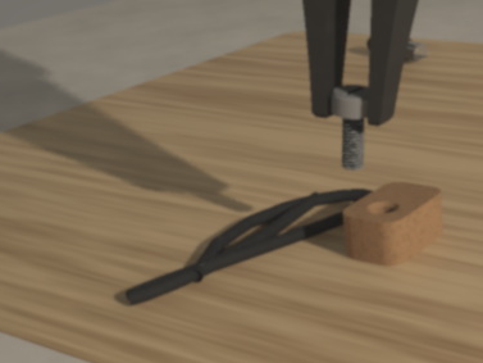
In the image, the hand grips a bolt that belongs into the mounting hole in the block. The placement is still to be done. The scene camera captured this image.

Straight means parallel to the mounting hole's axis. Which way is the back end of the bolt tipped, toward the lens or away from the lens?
Toward the lens
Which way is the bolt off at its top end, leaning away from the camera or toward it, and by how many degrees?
Toward the camera, 4°
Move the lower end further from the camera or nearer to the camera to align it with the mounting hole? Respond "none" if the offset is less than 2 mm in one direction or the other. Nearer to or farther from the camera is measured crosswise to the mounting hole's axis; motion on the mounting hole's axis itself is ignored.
none
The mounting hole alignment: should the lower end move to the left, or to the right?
Right
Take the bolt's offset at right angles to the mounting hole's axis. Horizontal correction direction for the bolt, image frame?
right
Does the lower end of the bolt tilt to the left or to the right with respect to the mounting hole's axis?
Left
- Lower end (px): (352, 166)
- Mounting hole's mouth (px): (382, 207)
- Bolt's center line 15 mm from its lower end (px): (353, 125)
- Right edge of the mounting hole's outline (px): (395, 206)
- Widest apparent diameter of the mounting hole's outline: 25 px
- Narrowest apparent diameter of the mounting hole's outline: 9 px
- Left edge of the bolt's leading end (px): (341, 166)
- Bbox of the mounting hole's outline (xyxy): [370, 202, 394, 212]
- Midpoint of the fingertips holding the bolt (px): (352, 118)
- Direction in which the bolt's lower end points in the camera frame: [-0.03, 0.85, 0.52]
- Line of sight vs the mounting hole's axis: 68°
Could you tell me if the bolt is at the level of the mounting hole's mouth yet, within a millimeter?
No
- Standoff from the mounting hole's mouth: 16.4 mm
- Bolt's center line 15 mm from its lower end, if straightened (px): (349, 124)
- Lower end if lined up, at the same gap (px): (379, 163)
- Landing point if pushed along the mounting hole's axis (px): (356, 209)
